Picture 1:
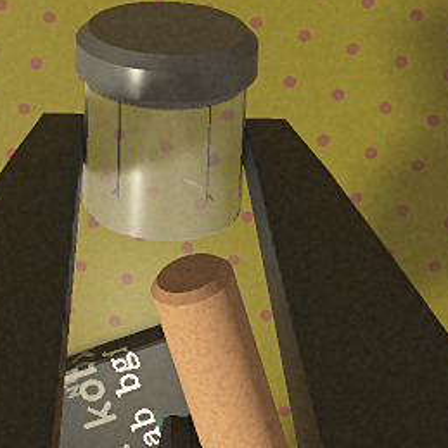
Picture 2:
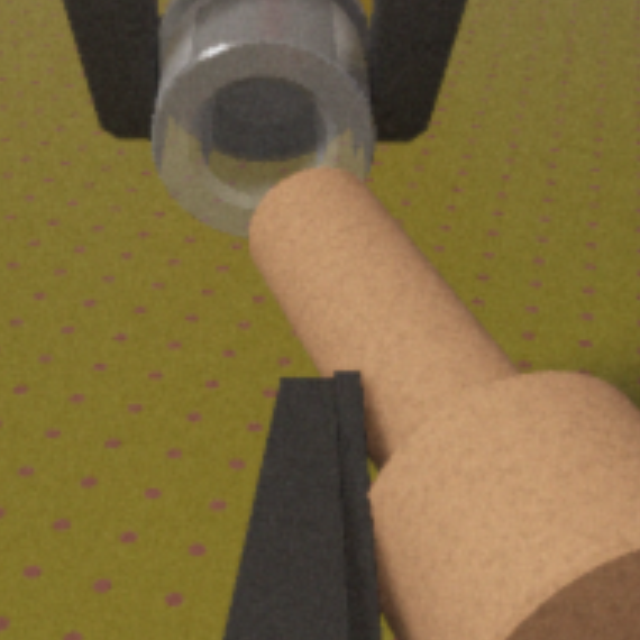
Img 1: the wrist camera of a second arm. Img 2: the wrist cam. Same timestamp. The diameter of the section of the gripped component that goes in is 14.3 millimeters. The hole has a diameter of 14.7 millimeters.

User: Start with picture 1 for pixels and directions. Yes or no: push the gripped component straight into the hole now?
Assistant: No. Swing the gripped component's tail end 18° left, pivoting on its tip. Shift the gripped component 5 mm left and 2 mm to the near side. Then guide it straight in.
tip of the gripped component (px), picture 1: (189, 272)
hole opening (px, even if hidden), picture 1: (161, 202)
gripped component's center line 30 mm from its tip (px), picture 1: (237, 422)
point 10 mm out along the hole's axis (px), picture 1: (160, 257)
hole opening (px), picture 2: (263, 144)
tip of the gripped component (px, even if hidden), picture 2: (309, 222)
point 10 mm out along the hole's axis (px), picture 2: (262, 186)
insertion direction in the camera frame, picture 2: [0.01, -0.48, 0.88]
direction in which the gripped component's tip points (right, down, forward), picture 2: [-0.30, -0.46, 0.84]
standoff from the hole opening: 14 mm
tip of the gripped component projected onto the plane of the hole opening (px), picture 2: (306, 162)
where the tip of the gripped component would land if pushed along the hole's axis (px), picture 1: (192, 196)
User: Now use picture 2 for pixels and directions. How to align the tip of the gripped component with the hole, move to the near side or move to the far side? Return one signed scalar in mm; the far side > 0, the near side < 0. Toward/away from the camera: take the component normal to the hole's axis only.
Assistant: -2
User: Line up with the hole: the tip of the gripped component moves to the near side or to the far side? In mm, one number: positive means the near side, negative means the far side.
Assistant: 2
